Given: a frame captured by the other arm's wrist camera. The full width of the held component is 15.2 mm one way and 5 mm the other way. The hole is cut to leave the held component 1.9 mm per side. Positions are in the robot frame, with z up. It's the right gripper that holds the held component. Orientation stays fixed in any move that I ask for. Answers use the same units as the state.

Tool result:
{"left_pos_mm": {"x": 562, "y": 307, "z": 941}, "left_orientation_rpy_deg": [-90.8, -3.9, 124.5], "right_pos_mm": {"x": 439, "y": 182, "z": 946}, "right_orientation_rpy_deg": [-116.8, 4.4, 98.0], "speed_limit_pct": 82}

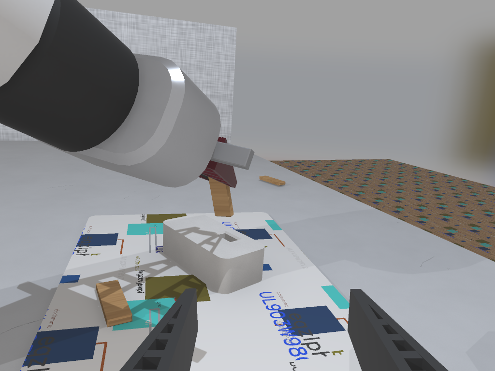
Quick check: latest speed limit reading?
82%
